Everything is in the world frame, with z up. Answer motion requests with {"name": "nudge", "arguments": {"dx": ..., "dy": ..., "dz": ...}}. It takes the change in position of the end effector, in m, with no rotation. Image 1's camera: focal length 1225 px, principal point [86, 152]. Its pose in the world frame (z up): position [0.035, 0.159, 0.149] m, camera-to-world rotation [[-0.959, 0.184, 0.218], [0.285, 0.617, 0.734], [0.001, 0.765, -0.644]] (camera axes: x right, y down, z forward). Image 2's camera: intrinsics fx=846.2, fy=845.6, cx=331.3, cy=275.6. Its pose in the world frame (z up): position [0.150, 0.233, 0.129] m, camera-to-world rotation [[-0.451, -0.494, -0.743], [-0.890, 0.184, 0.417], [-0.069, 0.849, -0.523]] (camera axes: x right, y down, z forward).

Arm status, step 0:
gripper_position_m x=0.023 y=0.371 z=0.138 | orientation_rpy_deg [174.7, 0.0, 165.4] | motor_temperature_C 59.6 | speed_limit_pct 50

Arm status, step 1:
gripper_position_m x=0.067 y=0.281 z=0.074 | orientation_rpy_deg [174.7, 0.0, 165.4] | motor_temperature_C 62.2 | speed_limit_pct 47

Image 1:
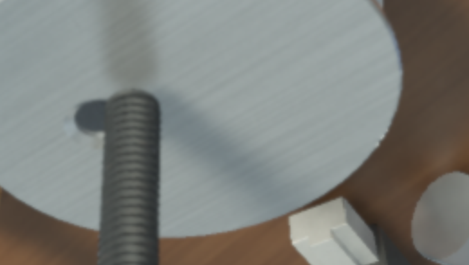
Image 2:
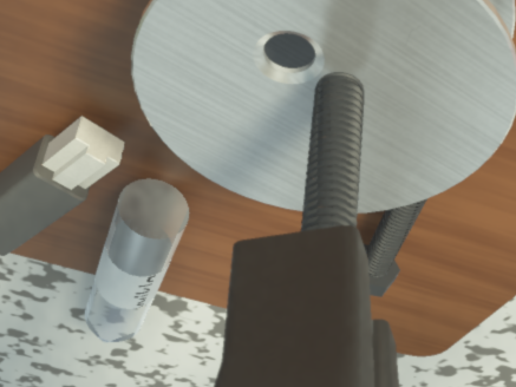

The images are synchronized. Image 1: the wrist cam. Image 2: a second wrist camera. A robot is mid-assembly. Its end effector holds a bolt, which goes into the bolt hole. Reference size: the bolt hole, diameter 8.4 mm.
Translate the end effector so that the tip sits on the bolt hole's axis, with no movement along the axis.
{"name": "nudge", "arguments": {"dx": 0.006, "dy": 0.006, "dz": 0.000}}
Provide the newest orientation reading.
[174.7, 0.0, 165.4]
